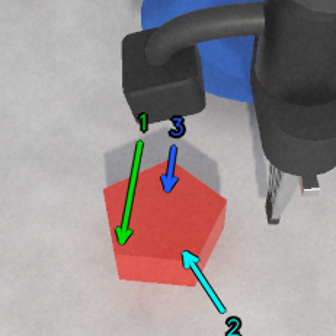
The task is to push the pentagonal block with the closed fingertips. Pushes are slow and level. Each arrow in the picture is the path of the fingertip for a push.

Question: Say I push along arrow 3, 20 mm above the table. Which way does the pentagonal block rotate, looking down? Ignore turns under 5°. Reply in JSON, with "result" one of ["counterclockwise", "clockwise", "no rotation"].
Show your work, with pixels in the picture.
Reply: The push goes from (173, 147) to (167, 189).
In the picture, it goes mostly down.
The center of mass is at (162, 225).
The push's line passes through the center of mass.
Pushing down, through the center of mass, slides it with almost no turn.
Answer: {"result": "no rotation"}
